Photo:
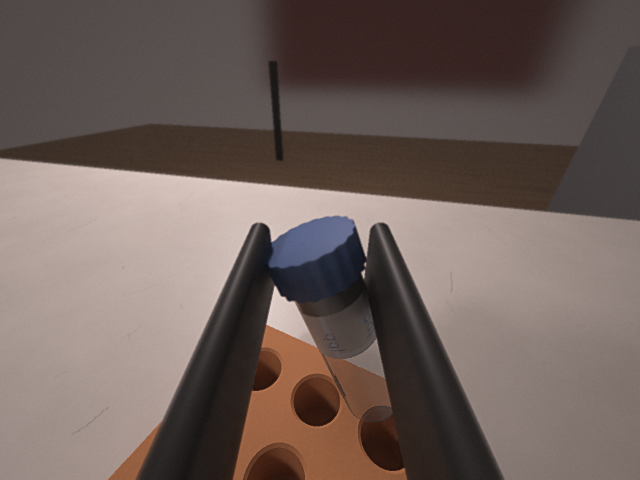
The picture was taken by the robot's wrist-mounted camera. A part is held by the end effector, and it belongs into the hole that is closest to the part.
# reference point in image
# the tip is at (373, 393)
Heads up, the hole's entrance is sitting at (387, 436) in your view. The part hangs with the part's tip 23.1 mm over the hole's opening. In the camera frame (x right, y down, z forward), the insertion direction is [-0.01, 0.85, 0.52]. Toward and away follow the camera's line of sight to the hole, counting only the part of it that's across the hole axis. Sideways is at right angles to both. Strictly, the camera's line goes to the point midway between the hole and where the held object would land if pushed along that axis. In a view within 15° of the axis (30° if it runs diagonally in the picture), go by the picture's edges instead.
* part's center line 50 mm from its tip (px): (315, 256)
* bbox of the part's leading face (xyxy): [349, 370, 399, 421]
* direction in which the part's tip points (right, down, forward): [0.34, 0.85, 0.40]
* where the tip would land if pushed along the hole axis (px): (365, 430)
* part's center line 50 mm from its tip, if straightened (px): (402, 257)
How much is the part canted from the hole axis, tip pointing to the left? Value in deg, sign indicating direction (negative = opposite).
-21
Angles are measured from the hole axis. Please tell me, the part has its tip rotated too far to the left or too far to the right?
Too far to the right.
